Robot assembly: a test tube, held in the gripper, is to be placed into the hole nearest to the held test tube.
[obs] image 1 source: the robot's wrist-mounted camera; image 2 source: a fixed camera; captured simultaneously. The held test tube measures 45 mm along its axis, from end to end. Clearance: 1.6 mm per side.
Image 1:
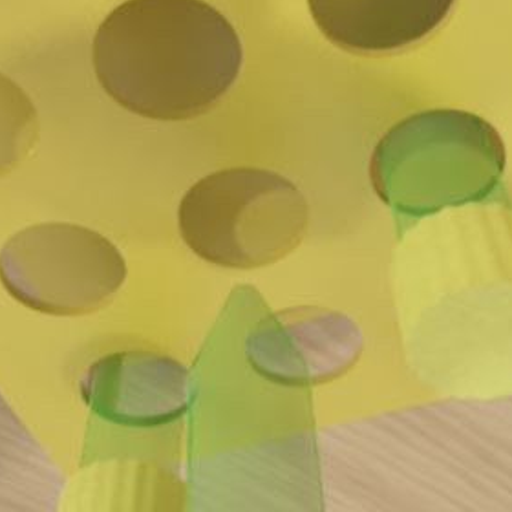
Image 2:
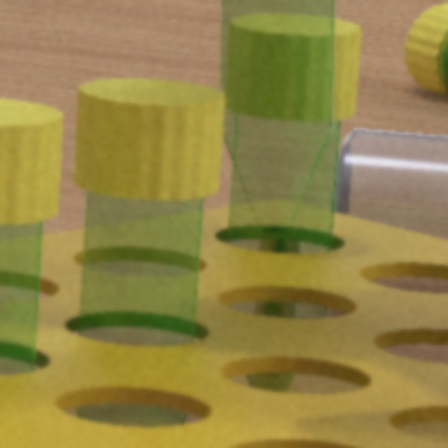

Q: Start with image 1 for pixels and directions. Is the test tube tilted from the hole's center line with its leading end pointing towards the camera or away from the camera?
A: towards
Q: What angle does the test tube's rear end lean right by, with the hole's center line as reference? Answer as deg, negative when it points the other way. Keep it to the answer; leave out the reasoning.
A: 2
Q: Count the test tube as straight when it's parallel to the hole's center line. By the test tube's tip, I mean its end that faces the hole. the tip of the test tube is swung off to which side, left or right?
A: left
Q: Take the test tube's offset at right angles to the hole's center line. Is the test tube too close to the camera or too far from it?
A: Too far
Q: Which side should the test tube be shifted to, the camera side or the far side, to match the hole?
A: The camera side, 4 mm.
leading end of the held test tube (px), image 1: [244, 292]
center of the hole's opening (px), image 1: [243, 220]
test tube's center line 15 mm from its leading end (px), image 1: [250, 409]
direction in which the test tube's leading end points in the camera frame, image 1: [-0.07, -0.56, 0.82]
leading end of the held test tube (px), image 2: [273, 229]
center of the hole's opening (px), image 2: [287, 302]
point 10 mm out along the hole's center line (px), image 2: [293, 213]
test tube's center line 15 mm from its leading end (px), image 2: [276, 94]
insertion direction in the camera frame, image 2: [-0.04, 0.95, 0.30]
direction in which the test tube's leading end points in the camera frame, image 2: [0.01, 0.96, 0.28]
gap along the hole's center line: 7 mm
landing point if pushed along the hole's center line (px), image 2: [269, 293]
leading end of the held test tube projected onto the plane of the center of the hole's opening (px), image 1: [243, 247]
